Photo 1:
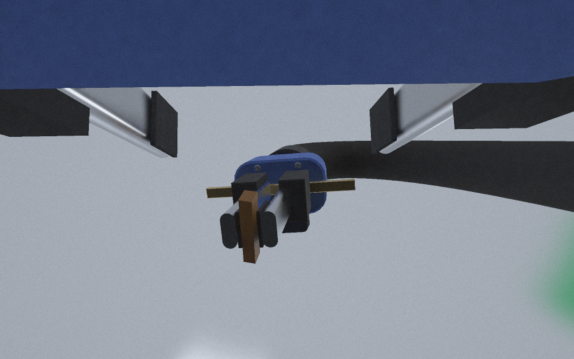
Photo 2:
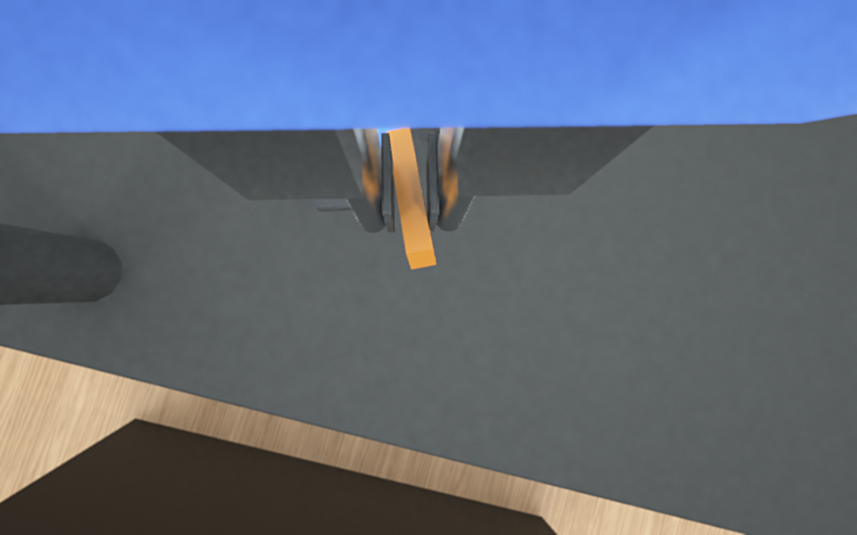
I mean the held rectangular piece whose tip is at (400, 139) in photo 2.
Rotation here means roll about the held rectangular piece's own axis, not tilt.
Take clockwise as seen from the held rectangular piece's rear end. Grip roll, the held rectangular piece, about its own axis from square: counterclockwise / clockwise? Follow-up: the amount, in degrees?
7° counterclockwise
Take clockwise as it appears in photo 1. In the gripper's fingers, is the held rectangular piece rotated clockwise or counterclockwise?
clockwise
